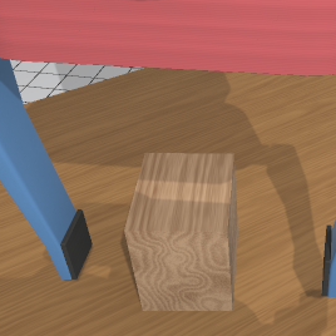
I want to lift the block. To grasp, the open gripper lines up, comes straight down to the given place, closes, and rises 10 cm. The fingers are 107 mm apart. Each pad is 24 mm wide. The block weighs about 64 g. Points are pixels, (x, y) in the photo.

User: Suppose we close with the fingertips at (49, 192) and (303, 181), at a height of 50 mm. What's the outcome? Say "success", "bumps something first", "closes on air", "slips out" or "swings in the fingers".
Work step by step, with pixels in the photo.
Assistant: Way in: clear.
Between the pads: nothing. They close 3 mm short of it.
Answer: closes on air
